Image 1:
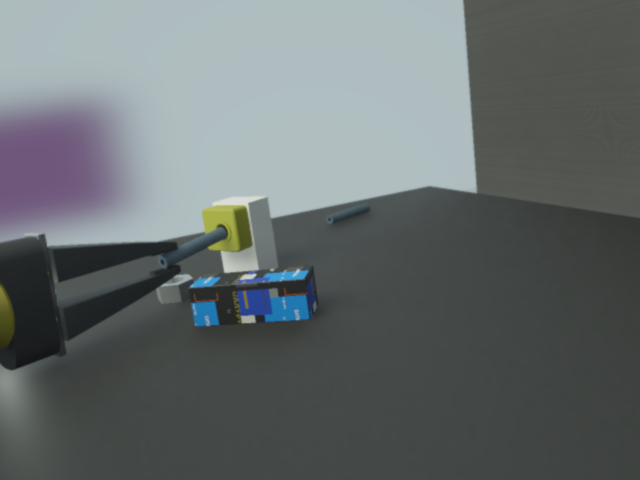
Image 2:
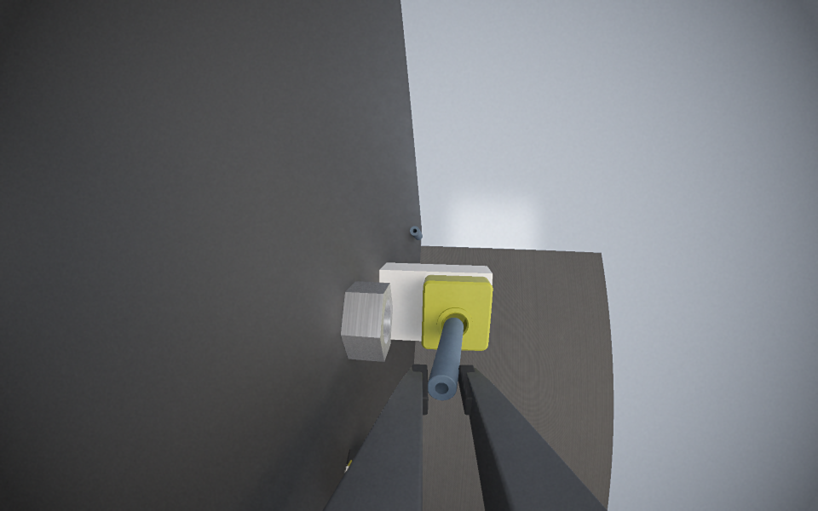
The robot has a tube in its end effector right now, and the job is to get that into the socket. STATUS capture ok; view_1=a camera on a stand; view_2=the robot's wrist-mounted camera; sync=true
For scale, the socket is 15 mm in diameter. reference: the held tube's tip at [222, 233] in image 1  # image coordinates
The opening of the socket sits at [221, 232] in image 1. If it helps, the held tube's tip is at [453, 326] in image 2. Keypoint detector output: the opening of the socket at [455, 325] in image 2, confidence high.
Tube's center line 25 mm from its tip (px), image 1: [203, 242]
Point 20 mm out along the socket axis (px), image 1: [207, 237]
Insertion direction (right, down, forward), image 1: [0.59, -0.26, 0.77]
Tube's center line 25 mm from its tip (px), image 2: [450, 342]
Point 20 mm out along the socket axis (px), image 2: [456, 337]
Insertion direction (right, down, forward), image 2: [0.09, -0.16, 0.98]
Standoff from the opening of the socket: 1 mm
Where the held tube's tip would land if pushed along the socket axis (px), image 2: [453, 326]
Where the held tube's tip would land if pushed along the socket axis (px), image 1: [222, 232]
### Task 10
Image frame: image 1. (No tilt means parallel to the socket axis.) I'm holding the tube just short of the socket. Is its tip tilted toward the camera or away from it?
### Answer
Toward the camera.
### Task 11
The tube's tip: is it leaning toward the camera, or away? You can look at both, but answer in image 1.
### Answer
toward
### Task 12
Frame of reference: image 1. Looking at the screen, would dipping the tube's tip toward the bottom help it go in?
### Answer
Yes
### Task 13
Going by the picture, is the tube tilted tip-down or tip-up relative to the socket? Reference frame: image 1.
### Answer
tip-up
